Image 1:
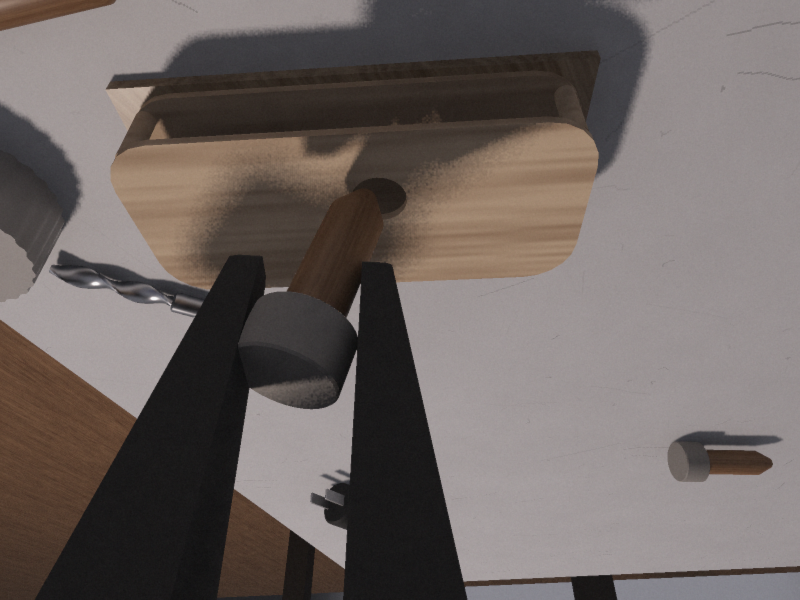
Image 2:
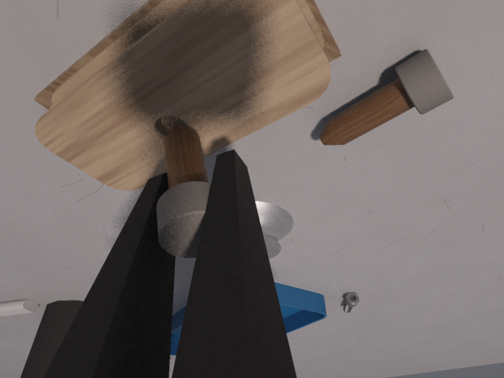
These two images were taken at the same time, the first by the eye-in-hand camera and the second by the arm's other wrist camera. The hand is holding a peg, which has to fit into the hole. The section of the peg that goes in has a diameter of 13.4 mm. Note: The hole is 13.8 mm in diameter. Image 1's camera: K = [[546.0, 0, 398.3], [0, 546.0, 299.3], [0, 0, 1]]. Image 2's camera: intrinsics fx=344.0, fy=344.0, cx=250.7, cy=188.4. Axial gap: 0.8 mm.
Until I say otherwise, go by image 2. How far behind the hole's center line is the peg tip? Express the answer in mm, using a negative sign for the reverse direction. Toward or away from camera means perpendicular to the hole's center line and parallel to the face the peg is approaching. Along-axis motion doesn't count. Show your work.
Image 2: leading end at (180, 130), hole at (171, 129)
Image 1: leading end at (366, 197), hole at (379, 199)
Let g be the gap along the axis, d the offset away from image 2's camera, and s the offset to the right in image 2
s ≈ 3.3 mm
In image 2 it looks -0.4 mm out along the axis: 0.7 g + 0.72 d - 0.01 s = -0.4
In image 1 it looks -0.5 mm out along the axis: 0.67 g - 0.53 d - 0.53 s = -0.5
Solving: g = 0.8 mm, d = -1.3 mm
Answer: -1.3
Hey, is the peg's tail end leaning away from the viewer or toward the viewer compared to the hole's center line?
toward
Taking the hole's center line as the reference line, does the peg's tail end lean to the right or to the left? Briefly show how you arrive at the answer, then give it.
Leading end at (180, 130)
50 mm back along its center line: (195, 228)
If it were straight, that would be at (159, 242)
The difference has a component of 31.6 px to the right
At about 3.36 px/mm, that's 31.6 / 3.36 = 9.4 mm
Its tail end leans asin(9.4 / 50) = 11° that way, so its leading end points to the left
Answer: right
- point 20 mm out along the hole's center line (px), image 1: (377, 259)
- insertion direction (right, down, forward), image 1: [0.00, -0.79, 0.61]
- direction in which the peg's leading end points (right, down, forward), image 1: [0.25, -0.75, 0.61]
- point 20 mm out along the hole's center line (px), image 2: (164, 167)
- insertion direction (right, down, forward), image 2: [0.00, -0.79, 0.61]
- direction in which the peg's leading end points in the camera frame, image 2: [-0.23, -0.70, 0.68]
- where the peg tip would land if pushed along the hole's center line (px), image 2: (180, 129)
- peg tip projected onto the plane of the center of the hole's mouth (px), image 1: (366, 194)
